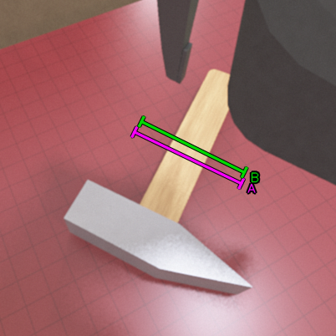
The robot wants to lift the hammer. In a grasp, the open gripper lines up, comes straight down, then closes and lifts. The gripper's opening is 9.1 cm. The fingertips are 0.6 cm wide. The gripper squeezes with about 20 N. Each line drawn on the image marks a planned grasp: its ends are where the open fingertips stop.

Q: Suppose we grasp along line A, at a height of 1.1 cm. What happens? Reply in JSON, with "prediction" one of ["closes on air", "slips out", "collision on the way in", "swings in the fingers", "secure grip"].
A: {"prediction": "swings in the fingers"}
